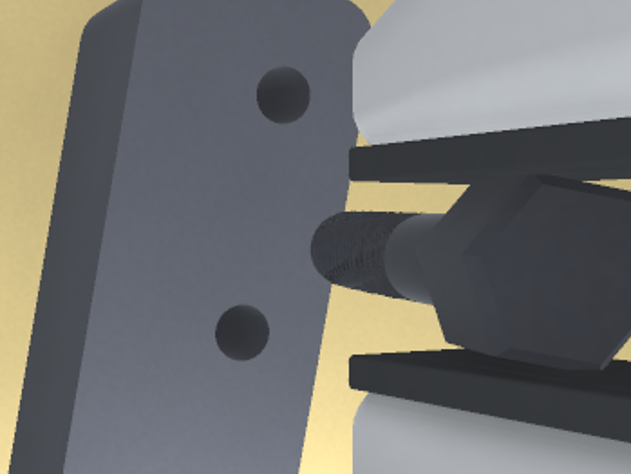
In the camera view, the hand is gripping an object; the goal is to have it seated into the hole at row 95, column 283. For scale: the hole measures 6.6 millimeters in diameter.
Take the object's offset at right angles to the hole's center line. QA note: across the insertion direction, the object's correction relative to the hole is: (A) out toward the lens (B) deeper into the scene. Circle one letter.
B
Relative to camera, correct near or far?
Far
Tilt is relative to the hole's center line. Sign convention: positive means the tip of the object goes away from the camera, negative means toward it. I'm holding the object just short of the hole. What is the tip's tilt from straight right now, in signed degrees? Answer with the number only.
6
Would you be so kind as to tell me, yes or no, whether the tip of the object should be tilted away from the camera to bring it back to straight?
No
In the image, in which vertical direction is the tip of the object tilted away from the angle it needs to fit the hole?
Down
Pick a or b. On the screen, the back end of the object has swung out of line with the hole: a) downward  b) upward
b
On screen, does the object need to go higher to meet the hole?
Yes
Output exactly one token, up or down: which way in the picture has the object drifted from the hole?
down
